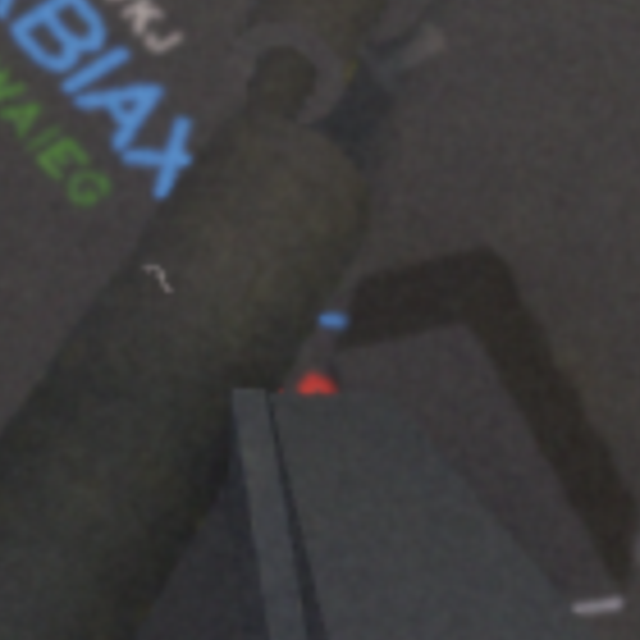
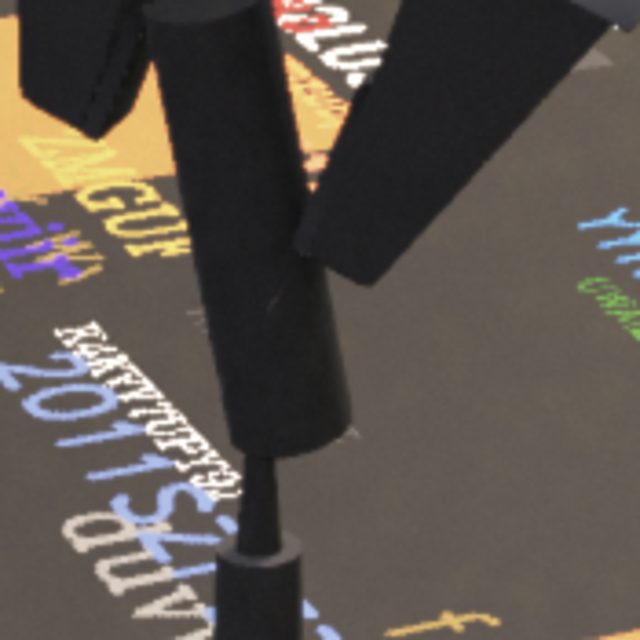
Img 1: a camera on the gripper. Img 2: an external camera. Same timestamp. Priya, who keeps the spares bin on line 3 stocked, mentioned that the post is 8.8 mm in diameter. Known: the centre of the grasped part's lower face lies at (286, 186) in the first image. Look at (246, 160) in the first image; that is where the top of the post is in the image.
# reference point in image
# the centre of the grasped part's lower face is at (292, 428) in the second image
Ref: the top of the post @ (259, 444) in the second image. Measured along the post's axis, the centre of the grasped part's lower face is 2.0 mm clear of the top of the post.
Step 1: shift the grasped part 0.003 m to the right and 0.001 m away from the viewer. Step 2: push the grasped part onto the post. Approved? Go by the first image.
No. That move goes the wrong way. Tilt the grasped part's rear end 6.7° to the right and 8.7° toward the viewer, pivoting on its leading end. Move the grasped part 0.003 m to the left and 0.001 m away from the viewer. Then push it straight on.
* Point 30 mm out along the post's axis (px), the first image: (98, 482)
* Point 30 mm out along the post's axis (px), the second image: (262, 139)
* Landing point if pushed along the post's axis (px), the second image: (292, 448)
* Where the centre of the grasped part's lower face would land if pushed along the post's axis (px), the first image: (294, 168)
